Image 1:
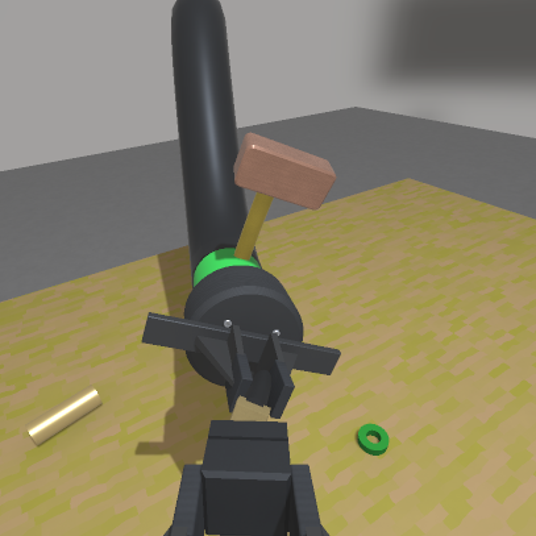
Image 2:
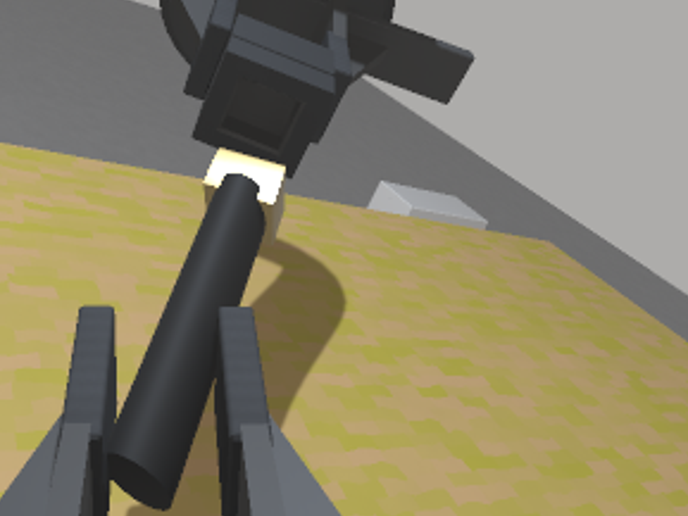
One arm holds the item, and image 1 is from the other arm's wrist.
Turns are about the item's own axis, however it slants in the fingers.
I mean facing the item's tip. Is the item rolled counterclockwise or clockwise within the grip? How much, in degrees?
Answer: 6 degrees clockwise

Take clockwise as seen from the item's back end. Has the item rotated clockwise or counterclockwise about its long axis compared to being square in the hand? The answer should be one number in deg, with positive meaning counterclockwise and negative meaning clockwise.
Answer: 6

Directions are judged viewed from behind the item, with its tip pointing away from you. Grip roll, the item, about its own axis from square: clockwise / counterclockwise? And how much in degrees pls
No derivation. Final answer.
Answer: 6 degrees counterclockwise
